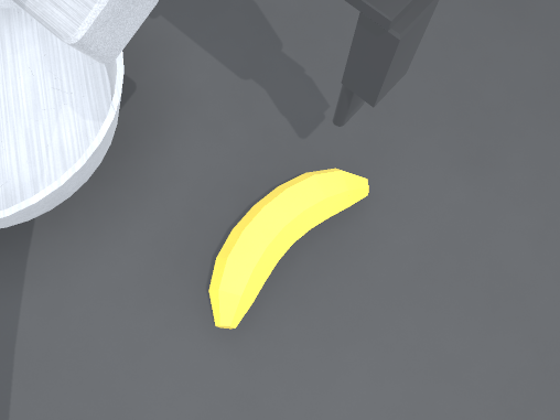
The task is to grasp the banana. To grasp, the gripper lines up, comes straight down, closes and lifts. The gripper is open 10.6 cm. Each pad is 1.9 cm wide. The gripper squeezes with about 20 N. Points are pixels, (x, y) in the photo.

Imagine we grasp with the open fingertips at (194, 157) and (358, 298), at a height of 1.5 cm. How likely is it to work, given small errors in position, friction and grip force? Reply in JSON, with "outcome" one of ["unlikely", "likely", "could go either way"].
{"outcome": "could go either way"}
